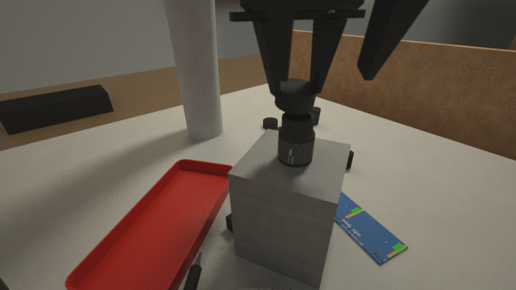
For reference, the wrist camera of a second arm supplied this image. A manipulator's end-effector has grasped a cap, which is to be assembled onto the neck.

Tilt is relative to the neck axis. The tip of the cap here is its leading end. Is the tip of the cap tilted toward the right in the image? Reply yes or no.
no
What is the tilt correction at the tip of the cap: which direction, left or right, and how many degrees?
Right, 5°
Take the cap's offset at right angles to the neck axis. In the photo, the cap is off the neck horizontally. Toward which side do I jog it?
The right side
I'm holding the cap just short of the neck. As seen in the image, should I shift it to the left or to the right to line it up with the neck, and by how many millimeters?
To the right, 4.5 mm
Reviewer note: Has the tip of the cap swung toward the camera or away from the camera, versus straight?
The tip has swung 8° away from the camera.
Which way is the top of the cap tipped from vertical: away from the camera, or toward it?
toward
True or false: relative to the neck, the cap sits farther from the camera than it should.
True
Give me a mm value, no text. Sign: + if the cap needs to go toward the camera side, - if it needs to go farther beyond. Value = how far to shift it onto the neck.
4.7
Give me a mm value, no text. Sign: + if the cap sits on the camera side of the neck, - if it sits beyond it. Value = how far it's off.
-4.7
